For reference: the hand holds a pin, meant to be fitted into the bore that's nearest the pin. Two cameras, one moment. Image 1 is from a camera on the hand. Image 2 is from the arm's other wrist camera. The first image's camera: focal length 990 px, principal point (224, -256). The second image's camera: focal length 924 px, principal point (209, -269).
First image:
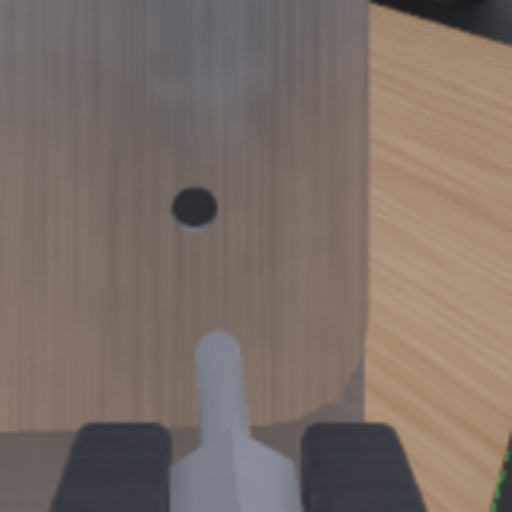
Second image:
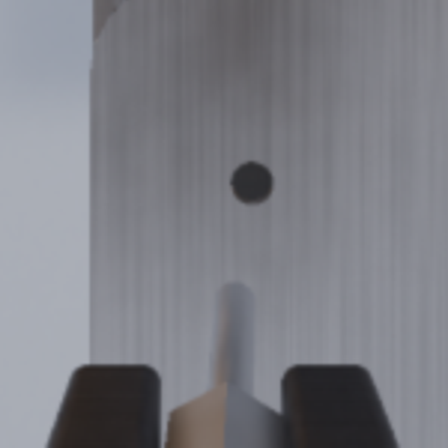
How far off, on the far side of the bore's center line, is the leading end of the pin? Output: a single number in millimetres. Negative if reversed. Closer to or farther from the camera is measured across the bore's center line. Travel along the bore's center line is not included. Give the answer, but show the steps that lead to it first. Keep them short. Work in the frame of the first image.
The first image: leading end at (217, 349), bore at (194, 209)
The second image: leading end at (235, 298), bore at (252, 183)
Let g be the gap along the axis, d the offset away from the first image's camera, and s the offset to the right in the first image
s ≈ 2.6 mm
In the first image it looks 15.0 mm out along the axis: 0.43 g + 0.9 d - 0.02 s = 15.0
In the second image it looks 13.0 mm out along the axis: 0.43 g - 0.9 d - 0.01 s = 13.0
Solving: g = 32.6 mm, d = 1.1 mm
Answer: 1.1

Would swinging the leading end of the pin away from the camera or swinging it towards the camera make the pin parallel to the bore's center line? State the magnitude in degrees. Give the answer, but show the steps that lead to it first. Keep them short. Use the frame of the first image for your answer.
If it were straight, the pin would be seen about 32° from end-on
It's seen about 31° from end-on
Its rear end leans 32 - 31 = 1° towards the camera, so its leading end points away from the camera
Answer: Towards, 1 degree
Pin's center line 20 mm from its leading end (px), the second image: (228, 418)
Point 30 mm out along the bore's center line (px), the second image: (255, 296)
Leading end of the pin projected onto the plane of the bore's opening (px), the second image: (235, 176)
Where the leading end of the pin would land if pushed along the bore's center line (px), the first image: (212, 216)
